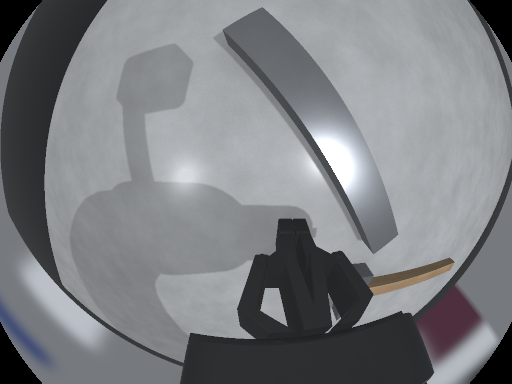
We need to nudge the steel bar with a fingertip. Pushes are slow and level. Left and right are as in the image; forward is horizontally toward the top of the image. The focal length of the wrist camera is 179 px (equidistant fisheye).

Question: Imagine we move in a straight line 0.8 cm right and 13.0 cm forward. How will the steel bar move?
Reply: It slides, and turns clockwise by about 25° (seen from above).
